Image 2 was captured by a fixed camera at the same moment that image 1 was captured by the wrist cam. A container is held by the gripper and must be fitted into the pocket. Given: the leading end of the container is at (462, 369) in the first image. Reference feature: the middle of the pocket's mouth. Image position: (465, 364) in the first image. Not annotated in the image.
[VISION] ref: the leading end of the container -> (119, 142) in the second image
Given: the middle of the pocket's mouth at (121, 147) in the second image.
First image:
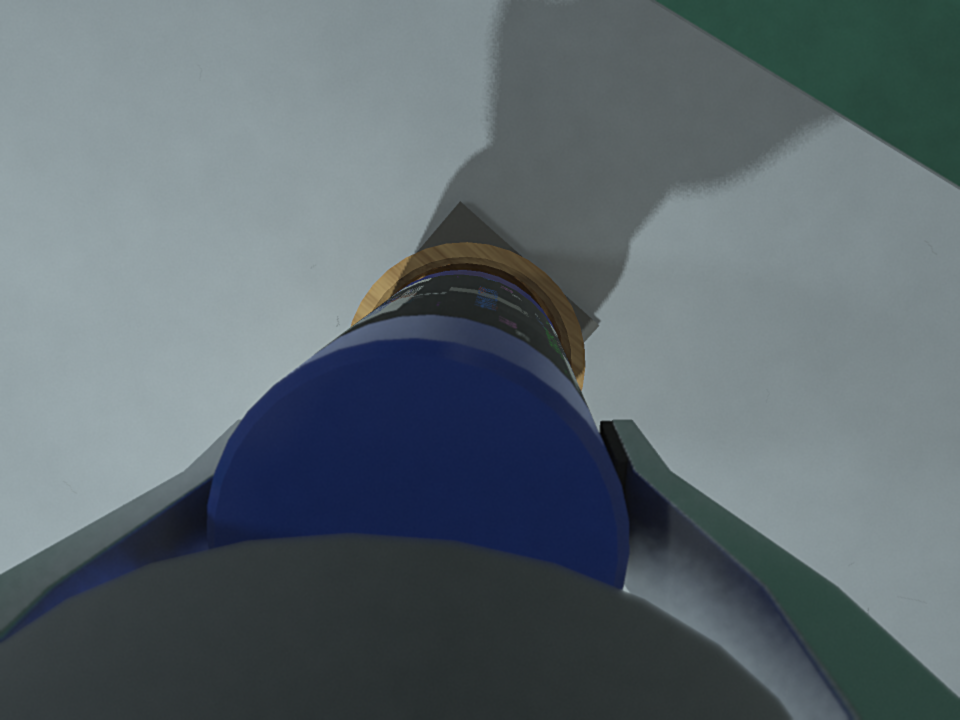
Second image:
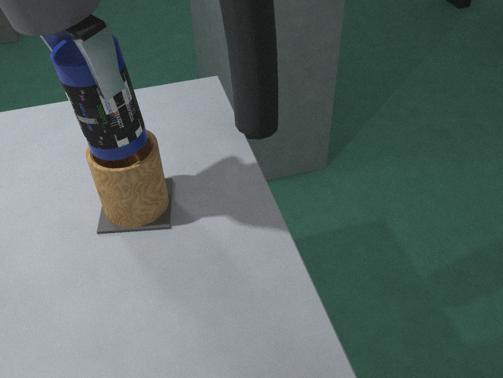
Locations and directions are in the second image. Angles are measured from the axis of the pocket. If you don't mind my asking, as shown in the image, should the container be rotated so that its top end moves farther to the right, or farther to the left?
Its top end should move 4.5° farther to the right.
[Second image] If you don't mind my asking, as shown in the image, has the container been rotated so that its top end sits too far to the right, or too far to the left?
Its top end sits 4.5° too far to the left.
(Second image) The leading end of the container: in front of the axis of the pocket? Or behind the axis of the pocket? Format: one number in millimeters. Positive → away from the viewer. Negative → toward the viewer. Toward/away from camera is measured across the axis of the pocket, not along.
0.4
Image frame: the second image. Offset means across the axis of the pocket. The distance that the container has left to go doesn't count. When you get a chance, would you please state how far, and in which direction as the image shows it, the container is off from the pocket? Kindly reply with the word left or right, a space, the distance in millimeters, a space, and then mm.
left 0.8 mm
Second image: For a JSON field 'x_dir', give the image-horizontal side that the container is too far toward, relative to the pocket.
left
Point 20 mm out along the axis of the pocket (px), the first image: (463, 374)
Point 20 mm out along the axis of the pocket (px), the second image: (117, 132)
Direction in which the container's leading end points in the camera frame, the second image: [0.10, 0.70, 0.71]
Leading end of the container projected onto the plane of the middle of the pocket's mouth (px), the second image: (121, 147)
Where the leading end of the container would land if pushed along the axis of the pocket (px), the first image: (463, 365)
